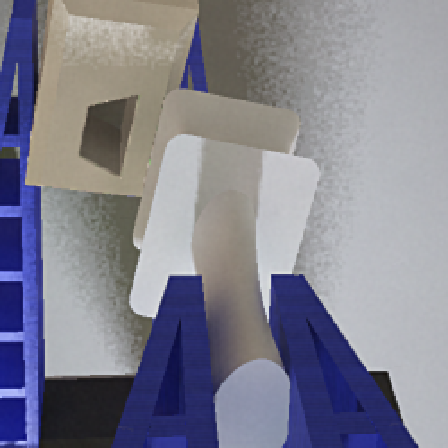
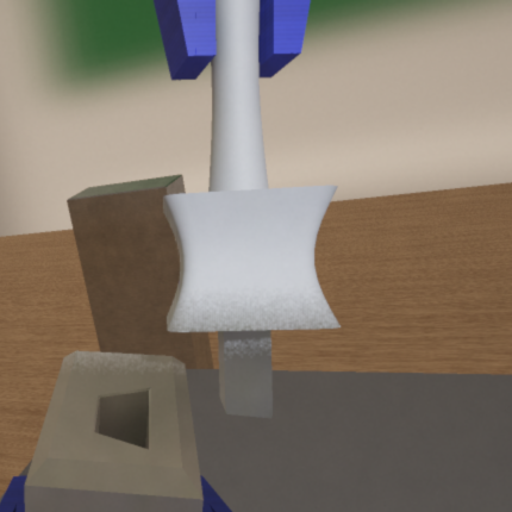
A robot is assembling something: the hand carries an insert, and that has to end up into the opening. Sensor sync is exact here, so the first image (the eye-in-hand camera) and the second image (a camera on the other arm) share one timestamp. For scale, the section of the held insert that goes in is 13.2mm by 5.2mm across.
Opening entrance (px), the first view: (106, 134)
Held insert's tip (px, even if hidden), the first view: (210, 147)
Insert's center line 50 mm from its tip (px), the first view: (240, 363)
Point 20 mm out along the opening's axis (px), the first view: (104, 234)
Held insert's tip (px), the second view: (243, 406)
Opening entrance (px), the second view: (123, 414)
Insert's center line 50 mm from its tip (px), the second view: (233, 11)
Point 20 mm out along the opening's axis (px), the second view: (129, 266)
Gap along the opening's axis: 0.16 cm
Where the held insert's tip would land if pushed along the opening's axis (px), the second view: (242, 417)
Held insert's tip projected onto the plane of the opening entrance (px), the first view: (210, 140)
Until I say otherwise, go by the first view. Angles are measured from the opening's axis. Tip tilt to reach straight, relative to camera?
16° toward the camera.
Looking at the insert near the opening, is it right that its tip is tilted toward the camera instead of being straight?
No
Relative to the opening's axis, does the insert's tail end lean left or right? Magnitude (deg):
Left, 1°
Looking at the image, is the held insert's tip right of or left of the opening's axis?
Right
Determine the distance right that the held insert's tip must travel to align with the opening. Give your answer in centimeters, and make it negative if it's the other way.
-1.53
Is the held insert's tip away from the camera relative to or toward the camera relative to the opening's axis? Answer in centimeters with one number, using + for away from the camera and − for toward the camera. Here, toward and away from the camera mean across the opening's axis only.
0.23
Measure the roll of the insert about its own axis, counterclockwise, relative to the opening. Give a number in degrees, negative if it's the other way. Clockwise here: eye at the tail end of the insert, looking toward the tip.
-2
